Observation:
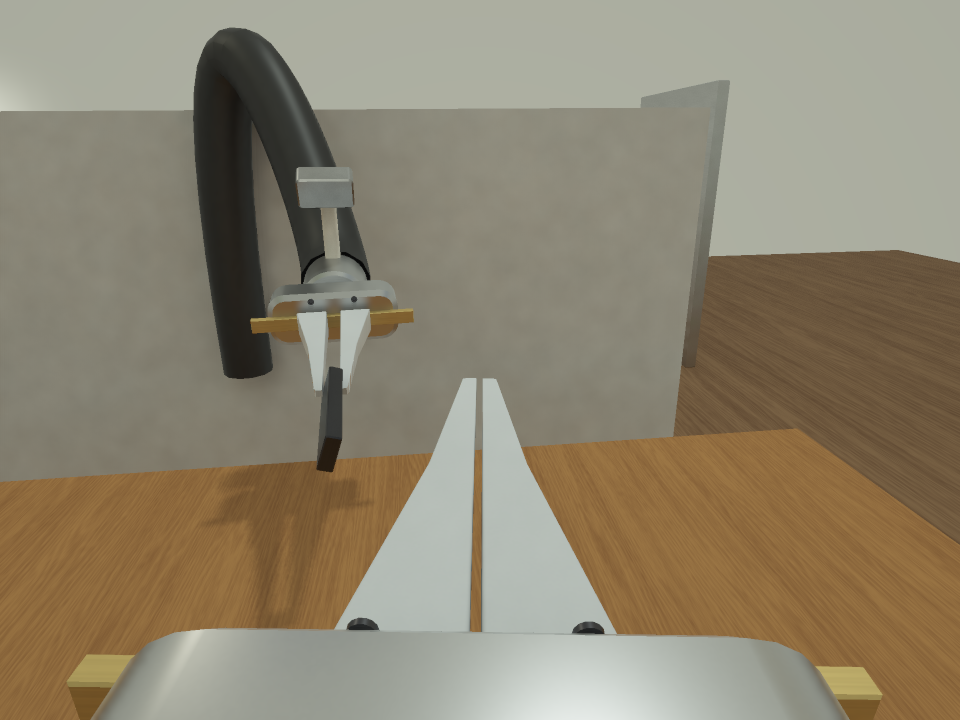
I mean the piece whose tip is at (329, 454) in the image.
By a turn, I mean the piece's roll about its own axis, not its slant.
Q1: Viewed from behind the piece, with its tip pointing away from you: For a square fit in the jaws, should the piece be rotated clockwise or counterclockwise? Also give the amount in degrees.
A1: clockwise, 18.7°
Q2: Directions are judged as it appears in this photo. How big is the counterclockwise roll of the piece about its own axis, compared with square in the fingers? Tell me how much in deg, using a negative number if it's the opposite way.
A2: -18.7
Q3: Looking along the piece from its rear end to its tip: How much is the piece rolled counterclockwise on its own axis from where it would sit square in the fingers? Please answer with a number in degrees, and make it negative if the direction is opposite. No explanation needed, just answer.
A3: 18.7
